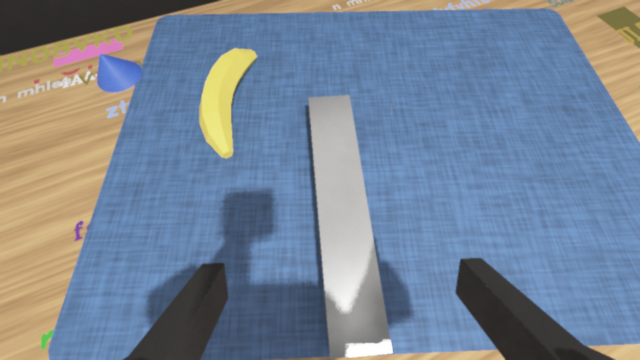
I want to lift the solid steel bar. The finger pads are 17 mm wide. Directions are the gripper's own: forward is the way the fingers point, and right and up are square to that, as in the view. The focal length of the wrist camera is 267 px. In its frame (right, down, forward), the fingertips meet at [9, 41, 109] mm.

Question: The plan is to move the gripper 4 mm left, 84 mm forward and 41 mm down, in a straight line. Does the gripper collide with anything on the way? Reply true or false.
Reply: false

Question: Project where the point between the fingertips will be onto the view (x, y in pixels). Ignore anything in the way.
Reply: [325, 256]

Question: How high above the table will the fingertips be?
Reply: 10 mm

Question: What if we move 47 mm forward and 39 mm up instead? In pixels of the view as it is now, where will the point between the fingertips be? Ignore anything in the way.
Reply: [334, 162]

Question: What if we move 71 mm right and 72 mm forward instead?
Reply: [437, 209]

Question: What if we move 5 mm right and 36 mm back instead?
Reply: [371, 359]
